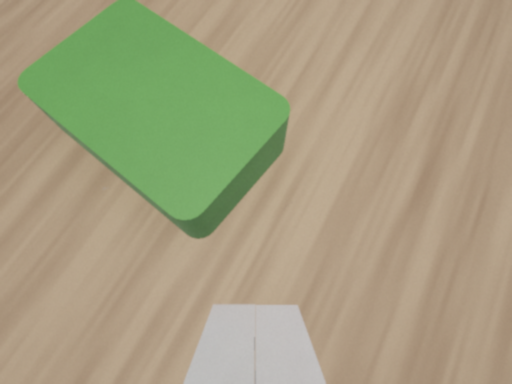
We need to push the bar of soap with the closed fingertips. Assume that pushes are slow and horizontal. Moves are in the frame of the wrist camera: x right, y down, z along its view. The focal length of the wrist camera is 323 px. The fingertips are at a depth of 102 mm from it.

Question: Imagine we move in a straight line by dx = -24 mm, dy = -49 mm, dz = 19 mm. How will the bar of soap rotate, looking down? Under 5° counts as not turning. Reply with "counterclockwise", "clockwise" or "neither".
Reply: neither

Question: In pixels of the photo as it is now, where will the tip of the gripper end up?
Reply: (189, 184)

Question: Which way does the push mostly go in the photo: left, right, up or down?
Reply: up

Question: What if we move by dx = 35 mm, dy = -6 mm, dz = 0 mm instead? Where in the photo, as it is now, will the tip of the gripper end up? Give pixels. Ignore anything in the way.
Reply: (365, 317)

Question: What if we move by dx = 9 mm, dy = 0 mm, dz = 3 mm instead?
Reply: (281, 333)

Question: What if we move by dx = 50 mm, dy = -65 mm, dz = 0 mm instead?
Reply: (412, 132)
